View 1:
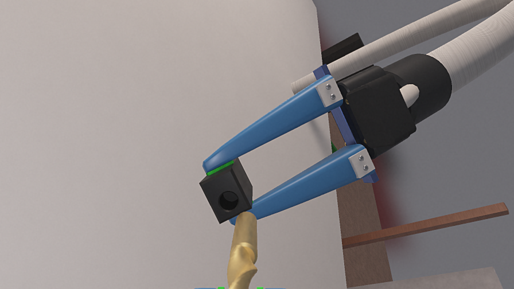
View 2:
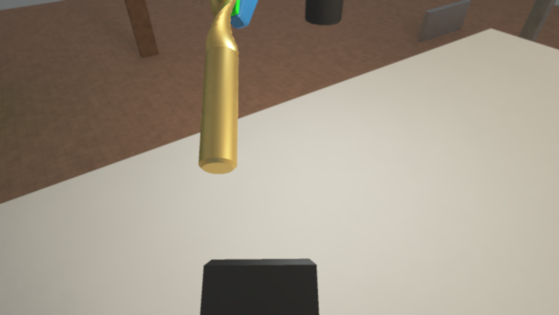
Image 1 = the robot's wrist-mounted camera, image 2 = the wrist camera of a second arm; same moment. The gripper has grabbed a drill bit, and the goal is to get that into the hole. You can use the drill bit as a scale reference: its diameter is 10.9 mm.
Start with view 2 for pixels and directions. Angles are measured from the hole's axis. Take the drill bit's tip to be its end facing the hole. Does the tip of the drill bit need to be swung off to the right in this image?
No.
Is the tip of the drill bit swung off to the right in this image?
Yes.
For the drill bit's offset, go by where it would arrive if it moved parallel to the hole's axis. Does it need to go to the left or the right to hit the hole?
right
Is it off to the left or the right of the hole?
left
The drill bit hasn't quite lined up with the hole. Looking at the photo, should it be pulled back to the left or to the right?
It should be pulled back to the right.
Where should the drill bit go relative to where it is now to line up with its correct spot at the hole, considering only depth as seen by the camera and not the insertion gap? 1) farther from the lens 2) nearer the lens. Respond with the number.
1
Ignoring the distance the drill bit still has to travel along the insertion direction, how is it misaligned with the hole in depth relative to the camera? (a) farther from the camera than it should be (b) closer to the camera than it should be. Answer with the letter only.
b
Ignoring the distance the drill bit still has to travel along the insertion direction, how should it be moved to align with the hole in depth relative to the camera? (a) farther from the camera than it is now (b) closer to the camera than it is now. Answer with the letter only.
a
